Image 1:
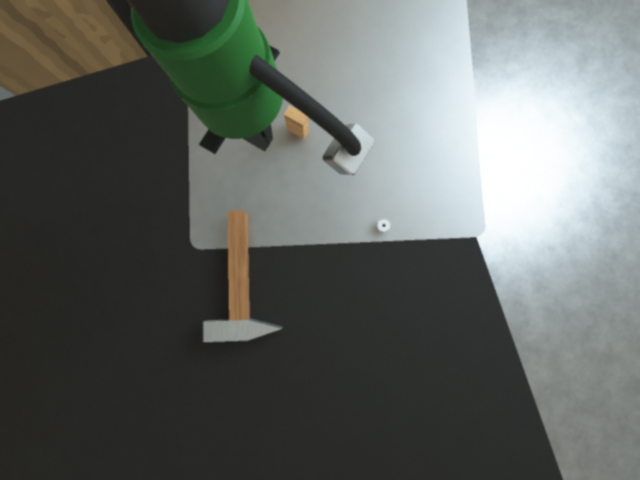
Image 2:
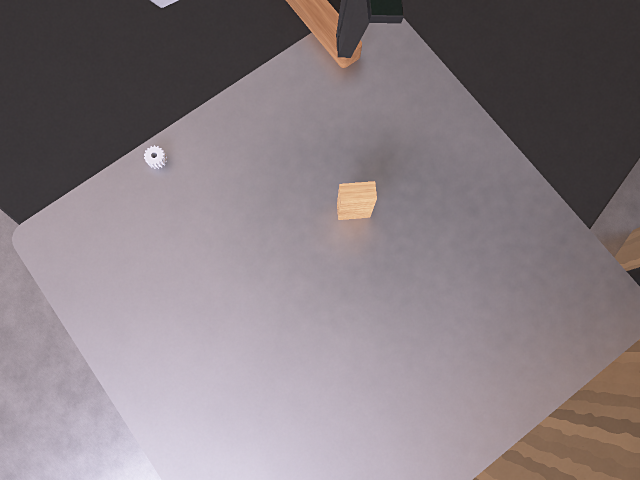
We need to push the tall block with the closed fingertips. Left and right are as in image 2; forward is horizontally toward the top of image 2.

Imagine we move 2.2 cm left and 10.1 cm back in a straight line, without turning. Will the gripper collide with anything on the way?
No.
